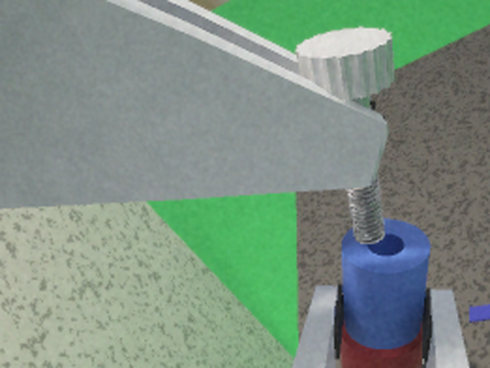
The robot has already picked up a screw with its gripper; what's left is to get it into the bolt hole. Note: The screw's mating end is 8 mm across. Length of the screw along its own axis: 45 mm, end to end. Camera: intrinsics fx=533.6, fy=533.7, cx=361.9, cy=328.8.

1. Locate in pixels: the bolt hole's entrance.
(385, 244)
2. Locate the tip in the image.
(369, 236)
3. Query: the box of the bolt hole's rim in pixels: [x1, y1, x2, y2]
[367, 233, 404, 256]
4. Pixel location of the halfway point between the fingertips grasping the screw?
(372, 138)
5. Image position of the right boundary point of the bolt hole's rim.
(404, 244)
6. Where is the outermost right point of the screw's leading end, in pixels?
(384, 235)
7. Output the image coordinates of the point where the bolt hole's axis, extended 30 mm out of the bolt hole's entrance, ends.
(390, 129)
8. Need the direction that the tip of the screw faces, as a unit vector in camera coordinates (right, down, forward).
[0.12, 0.73, 0.67]
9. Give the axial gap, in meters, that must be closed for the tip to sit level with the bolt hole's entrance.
0.0008 m
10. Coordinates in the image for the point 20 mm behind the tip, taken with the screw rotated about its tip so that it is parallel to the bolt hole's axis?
(370, 164)
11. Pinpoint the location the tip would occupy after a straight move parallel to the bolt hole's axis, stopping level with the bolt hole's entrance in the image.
(369, 239)
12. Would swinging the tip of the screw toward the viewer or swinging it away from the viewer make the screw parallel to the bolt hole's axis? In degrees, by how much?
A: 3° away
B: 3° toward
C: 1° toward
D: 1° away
A
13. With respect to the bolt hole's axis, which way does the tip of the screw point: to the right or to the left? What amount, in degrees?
7° right
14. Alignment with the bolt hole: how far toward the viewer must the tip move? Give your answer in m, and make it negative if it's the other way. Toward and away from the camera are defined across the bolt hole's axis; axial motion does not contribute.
0.0022
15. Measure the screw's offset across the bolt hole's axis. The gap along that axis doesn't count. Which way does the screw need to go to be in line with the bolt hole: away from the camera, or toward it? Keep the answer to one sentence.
It needs to go toward the camera.
